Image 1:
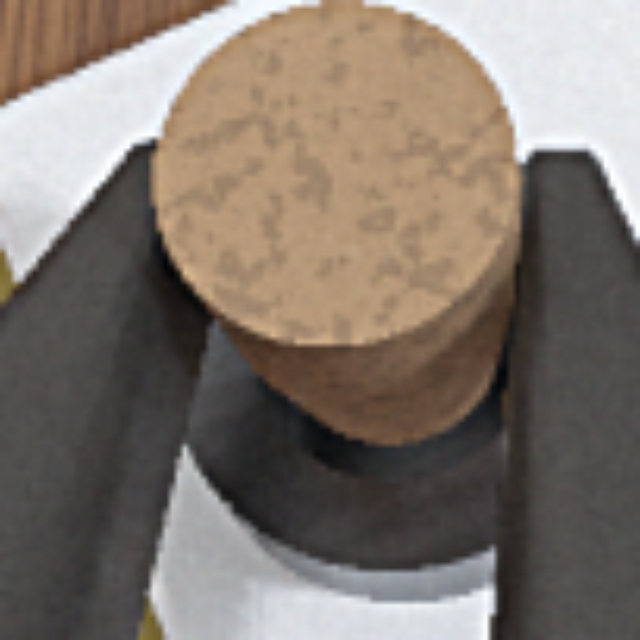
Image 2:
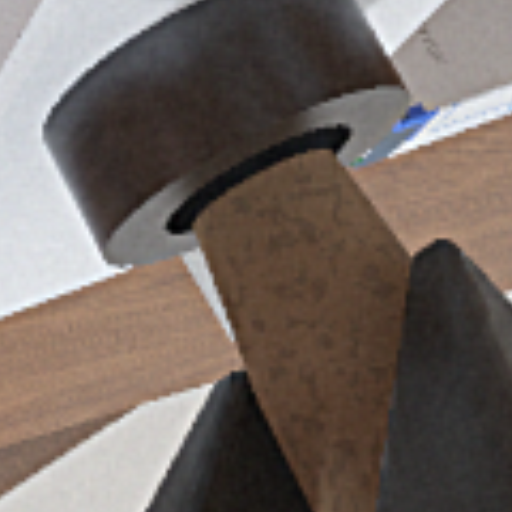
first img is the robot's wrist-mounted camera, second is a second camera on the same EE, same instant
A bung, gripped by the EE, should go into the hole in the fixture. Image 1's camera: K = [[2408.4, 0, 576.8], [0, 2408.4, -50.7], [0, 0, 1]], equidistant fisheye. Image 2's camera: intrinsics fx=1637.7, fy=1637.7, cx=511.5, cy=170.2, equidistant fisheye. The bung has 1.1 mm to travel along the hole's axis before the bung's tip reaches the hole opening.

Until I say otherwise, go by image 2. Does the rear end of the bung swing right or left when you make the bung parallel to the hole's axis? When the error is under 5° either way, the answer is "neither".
neither
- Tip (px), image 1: (392, 340)
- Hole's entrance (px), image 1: (392, 344)
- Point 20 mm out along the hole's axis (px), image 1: (364, 259)
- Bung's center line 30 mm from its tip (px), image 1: (345, 202)
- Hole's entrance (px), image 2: (258, 180)
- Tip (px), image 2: (263, 191)
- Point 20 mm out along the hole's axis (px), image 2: (360, 365)
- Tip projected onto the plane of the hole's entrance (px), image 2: (258, 181)
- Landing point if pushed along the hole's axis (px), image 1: (393, 345)
